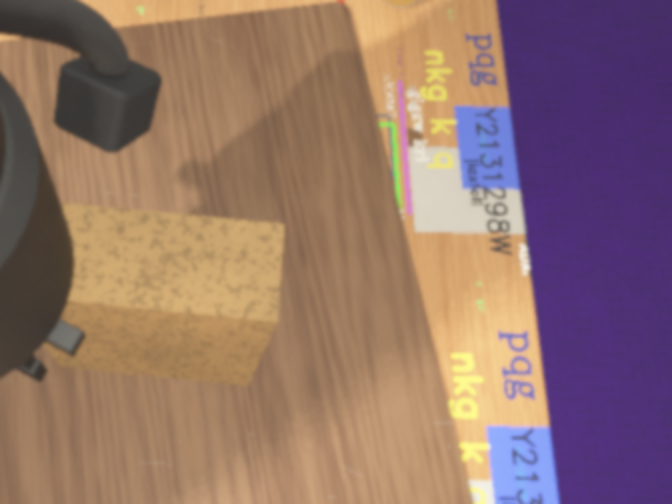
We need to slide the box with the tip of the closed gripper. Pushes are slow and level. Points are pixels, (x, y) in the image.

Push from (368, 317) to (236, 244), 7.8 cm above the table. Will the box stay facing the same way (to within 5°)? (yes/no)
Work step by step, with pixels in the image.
In the image, it goes mostly left.
The center of mass is at (153, 306). Projected to the push's height, it's at (151, 281).
The push's line passes above the center of mass.
Pushing left, above the center of mass, turns it counterclockwise.
Answer: no
